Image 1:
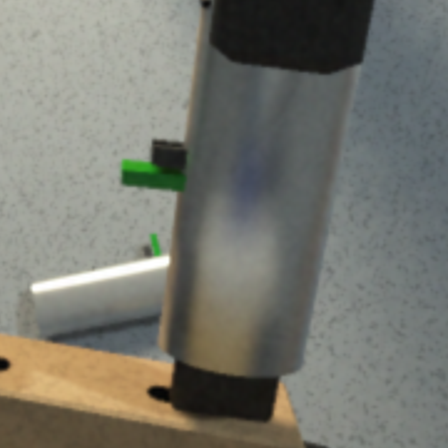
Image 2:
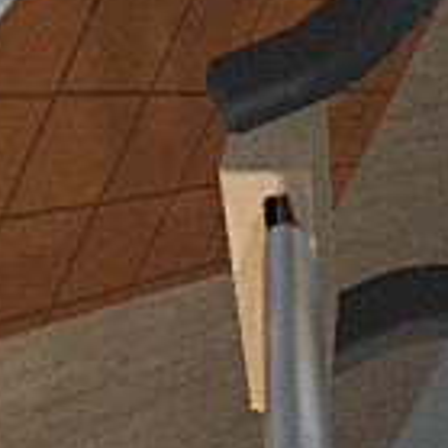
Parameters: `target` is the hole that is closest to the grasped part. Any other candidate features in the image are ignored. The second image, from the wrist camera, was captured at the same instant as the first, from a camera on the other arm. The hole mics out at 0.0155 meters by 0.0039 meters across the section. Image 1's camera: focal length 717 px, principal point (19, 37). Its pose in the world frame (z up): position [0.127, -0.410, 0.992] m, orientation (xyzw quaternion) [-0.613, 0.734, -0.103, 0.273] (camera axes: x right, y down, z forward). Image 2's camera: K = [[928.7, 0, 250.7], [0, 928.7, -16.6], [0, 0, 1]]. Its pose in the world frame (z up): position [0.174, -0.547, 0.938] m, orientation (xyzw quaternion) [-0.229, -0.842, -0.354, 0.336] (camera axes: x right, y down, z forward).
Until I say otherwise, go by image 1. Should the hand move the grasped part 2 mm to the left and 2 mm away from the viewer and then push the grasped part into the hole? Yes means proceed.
No. Tilt the grasped part's back end 9 degrees away from the viewer, pivoting on its tip. Turn it 4 degrees clockwise, as seen from its back end. Then make that move, and push it straight in.
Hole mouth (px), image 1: (204, 401)
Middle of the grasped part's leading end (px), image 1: (219, 410)
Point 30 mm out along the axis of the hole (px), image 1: (229, 190)
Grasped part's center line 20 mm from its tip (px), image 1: (240, 281)
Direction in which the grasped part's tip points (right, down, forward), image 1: [-0.06, 0.96, 0.27]
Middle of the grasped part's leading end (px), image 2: (288, 223)
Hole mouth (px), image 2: (277, 229)
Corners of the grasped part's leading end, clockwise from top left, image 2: (277, 195), (289, 193), (299, 250), (287, 251)
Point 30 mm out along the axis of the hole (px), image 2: (249, 389)
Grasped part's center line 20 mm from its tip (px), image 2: (293, 323)
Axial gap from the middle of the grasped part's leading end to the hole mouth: 0 mm
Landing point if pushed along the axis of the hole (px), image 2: (288, 221)
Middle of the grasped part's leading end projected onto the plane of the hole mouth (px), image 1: (219, 413)
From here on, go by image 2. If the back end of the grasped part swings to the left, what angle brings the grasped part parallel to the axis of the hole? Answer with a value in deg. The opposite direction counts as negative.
8
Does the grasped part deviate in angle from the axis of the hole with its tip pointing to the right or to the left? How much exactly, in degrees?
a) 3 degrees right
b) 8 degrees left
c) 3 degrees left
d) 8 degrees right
b
